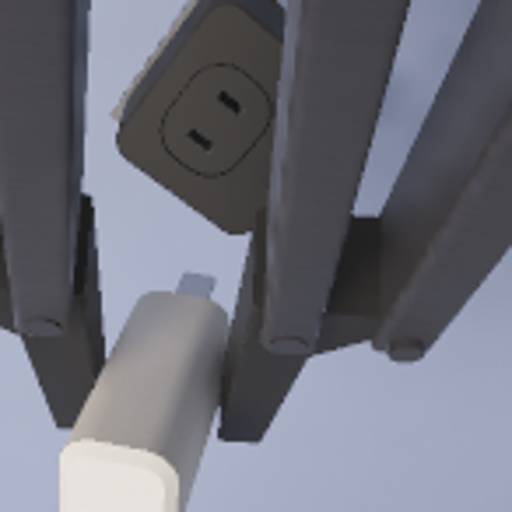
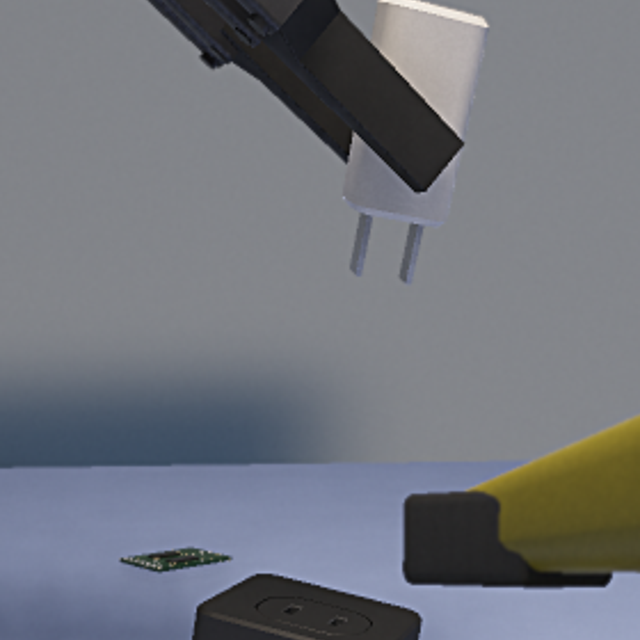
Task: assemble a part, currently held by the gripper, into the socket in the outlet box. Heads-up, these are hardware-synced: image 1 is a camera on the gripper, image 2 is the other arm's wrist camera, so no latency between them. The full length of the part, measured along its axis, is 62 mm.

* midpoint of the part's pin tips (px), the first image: (197, 305)
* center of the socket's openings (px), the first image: (215, 122)
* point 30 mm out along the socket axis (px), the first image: (210, 171)
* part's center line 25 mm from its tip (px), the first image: (169, 376)
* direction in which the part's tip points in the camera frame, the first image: [0.20, -0.62, 0.76]
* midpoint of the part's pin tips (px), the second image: (380, 278)
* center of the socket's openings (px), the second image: (314, 615)
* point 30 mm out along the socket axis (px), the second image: (334, 503)
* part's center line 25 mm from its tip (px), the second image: (401, 172)
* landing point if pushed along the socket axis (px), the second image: (320, 615)
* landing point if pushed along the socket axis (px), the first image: (214, 128)
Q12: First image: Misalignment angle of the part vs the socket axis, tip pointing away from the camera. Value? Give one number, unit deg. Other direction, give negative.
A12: 1
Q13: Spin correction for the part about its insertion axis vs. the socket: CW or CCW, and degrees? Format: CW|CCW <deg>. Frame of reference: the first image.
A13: CW 33
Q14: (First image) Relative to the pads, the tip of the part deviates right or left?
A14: right
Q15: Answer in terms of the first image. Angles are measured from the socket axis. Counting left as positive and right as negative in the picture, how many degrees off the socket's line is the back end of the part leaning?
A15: 9°
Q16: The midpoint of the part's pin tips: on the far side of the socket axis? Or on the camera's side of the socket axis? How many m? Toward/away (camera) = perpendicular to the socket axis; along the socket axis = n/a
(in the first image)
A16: 0.0016 m to the far side
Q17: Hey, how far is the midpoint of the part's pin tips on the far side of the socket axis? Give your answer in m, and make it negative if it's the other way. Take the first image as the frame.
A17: 0.0016
